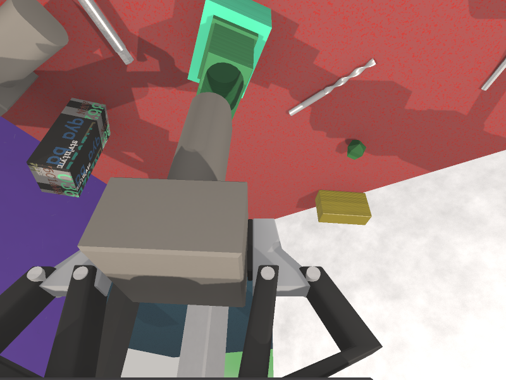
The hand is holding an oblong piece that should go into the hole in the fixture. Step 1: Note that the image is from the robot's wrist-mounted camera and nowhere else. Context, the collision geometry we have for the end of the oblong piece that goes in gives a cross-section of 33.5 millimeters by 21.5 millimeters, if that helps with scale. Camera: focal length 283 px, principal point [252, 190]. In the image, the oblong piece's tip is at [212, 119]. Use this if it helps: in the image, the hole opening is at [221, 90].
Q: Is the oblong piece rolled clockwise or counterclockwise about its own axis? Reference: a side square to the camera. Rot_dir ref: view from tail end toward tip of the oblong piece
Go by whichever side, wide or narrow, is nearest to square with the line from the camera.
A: Counterclockwise

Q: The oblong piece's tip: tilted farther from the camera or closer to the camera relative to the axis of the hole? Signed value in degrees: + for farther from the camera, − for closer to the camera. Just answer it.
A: 0

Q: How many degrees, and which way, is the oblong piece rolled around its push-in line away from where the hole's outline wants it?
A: 22° counterclockwise.

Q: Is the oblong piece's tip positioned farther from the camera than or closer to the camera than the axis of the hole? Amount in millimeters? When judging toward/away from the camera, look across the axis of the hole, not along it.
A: Farther, 6 mm

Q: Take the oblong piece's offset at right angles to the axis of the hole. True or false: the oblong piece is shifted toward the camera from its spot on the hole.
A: False

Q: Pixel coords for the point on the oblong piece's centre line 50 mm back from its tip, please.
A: [196, 190]

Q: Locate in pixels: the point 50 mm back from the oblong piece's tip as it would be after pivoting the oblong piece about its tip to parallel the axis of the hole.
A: [199, 191]

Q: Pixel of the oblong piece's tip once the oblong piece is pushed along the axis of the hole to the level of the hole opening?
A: [215, 99]

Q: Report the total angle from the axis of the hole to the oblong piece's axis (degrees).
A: 2°
